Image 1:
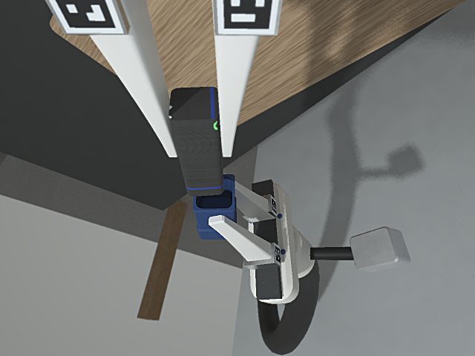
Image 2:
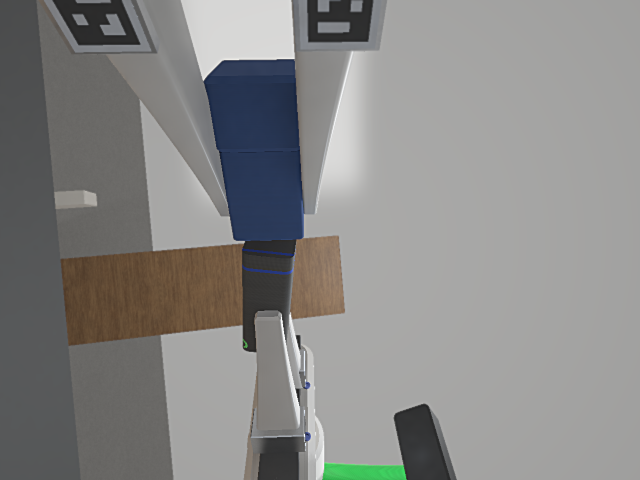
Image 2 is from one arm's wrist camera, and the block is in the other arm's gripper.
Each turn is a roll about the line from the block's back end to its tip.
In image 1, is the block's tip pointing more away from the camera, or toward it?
away

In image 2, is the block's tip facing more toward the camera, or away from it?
toward
